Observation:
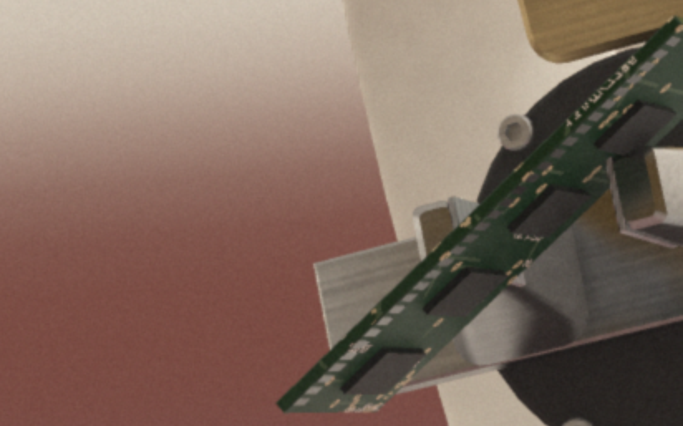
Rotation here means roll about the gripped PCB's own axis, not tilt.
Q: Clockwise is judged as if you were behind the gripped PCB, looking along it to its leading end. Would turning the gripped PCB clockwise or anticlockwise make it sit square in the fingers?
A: Anticlockwise
